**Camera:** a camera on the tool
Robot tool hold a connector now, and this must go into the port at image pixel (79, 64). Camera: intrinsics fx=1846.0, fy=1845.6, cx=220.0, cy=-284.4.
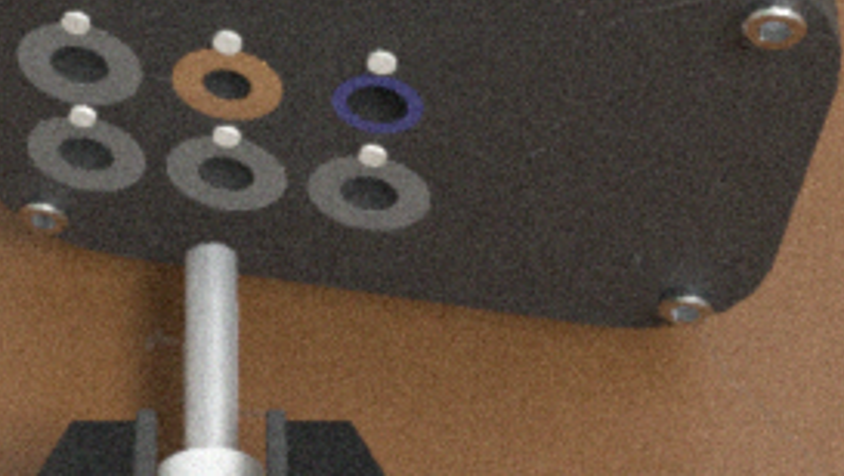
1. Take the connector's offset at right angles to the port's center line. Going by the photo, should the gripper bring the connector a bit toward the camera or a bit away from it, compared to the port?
A bit toward the camera, 16 mm.

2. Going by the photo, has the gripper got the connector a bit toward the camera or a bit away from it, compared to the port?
A bit away from the camera, 16 mm.

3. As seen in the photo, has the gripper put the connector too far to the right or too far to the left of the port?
It has put it too far to the right.

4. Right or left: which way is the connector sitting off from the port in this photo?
right

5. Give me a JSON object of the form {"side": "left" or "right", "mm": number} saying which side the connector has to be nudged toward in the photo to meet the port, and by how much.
{"side": "left", "mm": 13}

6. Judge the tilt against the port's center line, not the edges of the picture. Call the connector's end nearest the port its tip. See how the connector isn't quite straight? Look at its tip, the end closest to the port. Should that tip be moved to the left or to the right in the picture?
Right
